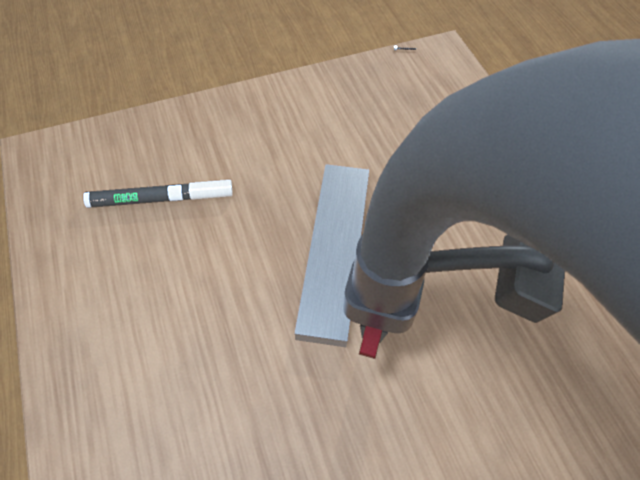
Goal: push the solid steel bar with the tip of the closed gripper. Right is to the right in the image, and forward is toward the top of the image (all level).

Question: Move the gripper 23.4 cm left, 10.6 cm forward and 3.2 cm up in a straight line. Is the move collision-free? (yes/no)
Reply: no
